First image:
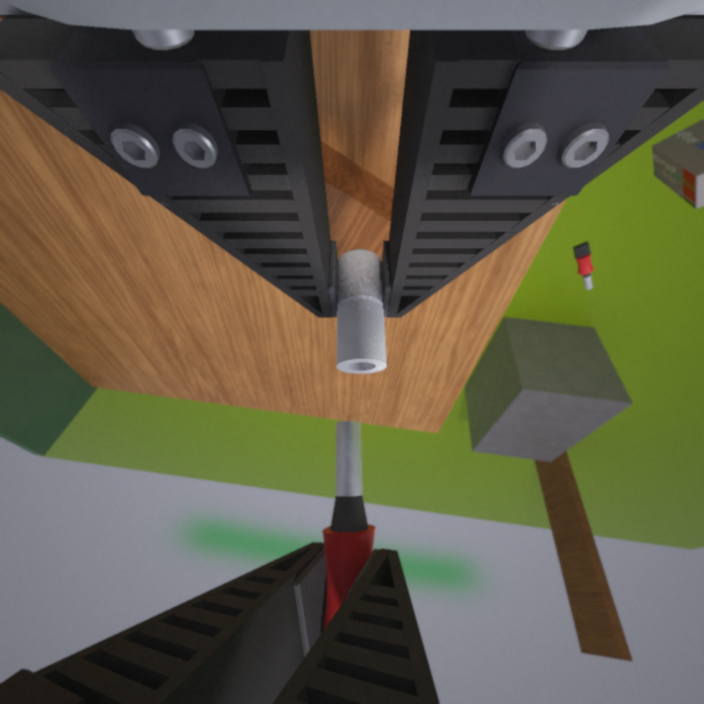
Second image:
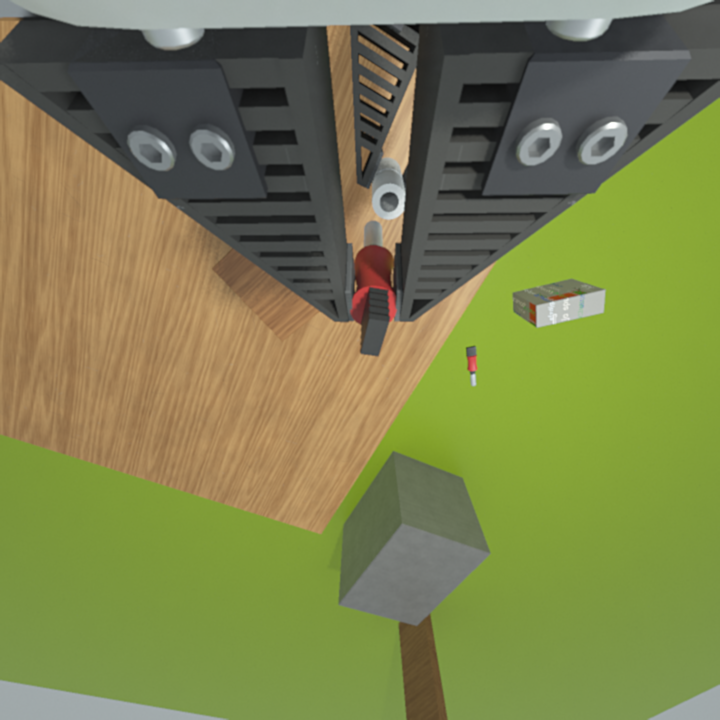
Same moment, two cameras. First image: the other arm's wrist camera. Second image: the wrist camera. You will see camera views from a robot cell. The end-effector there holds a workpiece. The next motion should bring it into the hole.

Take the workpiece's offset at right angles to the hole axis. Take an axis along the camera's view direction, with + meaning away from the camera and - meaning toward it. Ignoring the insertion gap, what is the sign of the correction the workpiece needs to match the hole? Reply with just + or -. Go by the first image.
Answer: -
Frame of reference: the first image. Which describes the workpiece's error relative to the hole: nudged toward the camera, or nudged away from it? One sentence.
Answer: It's nudged away from the camera.
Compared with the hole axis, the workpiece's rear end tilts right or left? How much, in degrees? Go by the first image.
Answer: 0°
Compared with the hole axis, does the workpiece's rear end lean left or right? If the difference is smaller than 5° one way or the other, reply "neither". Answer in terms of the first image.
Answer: neither
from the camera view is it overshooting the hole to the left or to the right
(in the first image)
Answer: to the left
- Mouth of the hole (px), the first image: (361, 366)
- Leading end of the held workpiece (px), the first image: (348, 422)
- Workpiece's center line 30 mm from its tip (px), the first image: (349, 544)
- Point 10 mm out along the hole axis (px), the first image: (362, 402)
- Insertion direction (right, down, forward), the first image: [-0.02, -0.94, 0.33]
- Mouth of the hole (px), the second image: (389, 202)
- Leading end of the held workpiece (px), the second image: (373, 229)
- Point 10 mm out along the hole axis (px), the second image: (390, 212)
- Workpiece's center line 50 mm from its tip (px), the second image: (374, 311)
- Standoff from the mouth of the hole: 14.3 mm
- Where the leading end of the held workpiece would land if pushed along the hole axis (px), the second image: (373, 213)
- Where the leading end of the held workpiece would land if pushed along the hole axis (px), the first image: (347, 373)
